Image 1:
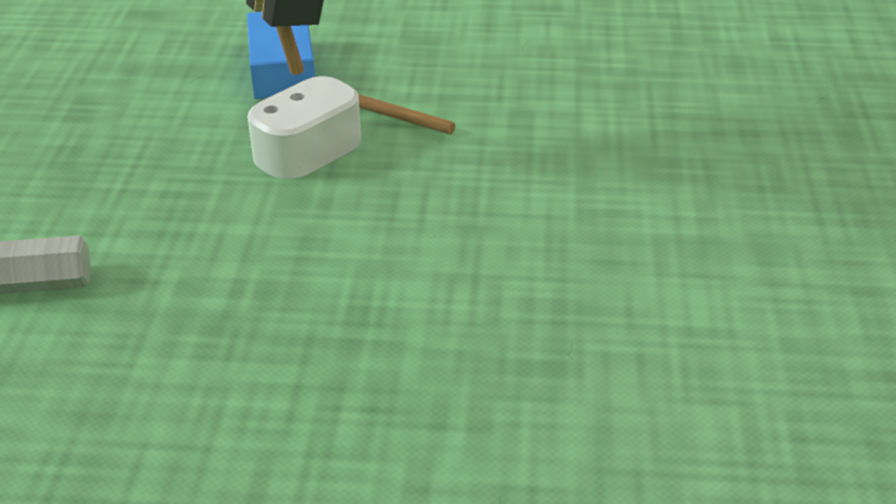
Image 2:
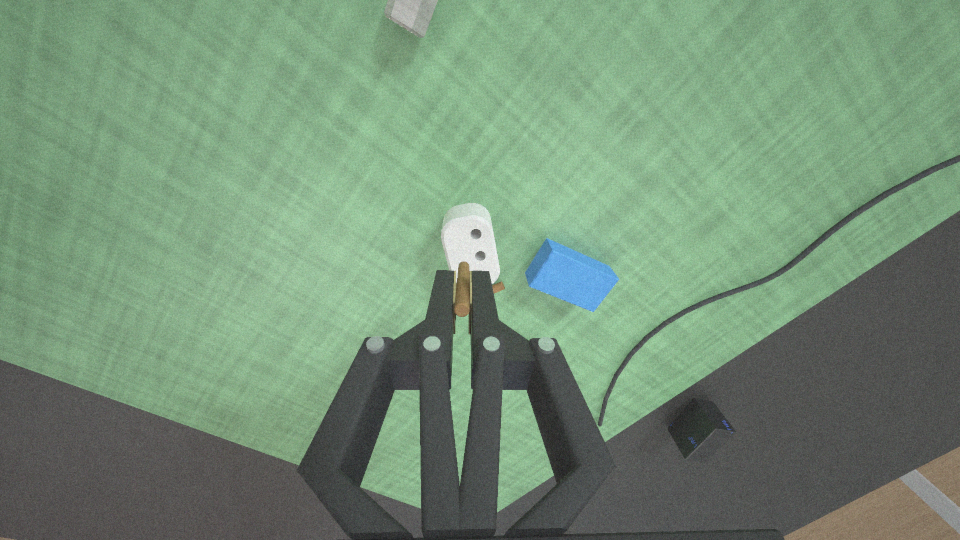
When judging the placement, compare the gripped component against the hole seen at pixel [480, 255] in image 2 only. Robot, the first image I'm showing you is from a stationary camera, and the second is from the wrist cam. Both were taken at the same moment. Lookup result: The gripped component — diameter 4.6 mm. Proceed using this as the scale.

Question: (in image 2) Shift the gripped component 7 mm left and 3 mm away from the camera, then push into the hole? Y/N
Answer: No. That move goes the wrong way. Swing the gripped component's tail end 11.1 deg away from the camera, pivoting on its tip. Move the gripped component 7 mm right and 3 mm away from the camera. Then slide it straight in.
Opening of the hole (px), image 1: (297,96)
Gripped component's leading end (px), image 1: (297,71)
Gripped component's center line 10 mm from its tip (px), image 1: (289,46)
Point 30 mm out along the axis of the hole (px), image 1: (289,16)
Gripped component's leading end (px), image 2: (463,266)
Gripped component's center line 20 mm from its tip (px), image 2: (463,283)
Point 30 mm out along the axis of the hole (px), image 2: (483,291)
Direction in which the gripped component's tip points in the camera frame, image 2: [-0.03, -0.32, 0.95]
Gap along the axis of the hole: 14 mm
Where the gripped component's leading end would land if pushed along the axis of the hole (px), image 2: (464,251)
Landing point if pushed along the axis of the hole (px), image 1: (301,109)
